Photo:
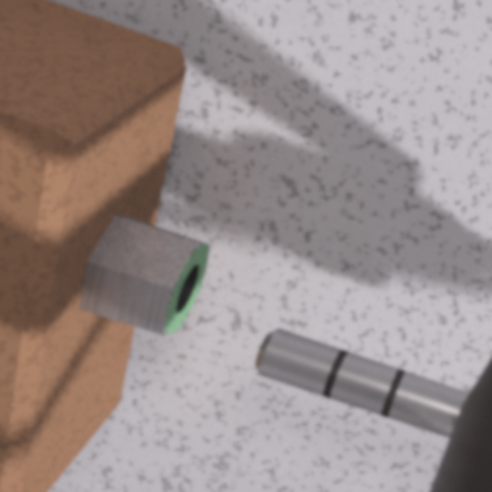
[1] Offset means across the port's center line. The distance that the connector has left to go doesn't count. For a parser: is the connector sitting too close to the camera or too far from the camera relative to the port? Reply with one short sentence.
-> It is too close to the camera.
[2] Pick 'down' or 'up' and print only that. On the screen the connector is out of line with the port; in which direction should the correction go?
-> up
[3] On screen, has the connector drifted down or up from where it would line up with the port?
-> Down
